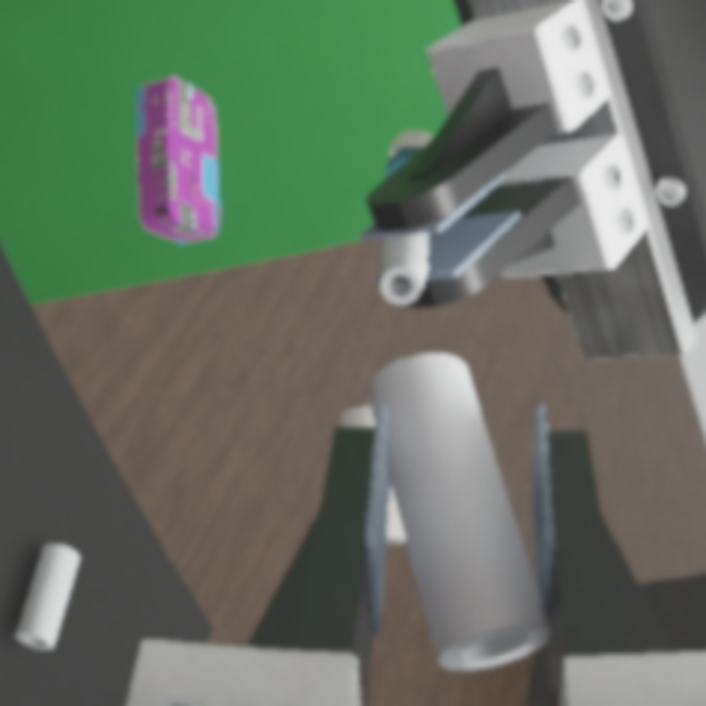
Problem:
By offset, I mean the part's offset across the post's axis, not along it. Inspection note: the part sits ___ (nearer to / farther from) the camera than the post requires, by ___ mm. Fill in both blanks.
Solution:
Farther from, 2 mm

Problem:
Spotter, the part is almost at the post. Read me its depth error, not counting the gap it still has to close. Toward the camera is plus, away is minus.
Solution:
-2 mm

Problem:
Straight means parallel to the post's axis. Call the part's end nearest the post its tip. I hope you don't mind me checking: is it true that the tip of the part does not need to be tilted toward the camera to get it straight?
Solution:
Yes

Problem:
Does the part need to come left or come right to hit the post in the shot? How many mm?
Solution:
Left, 3 mm

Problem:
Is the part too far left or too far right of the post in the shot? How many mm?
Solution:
Right, 3 mm

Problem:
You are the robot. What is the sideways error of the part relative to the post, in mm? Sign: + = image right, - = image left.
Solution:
+3 mm

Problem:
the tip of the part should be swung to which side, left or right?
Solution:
right

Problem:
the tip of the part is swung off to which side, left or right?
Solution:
left
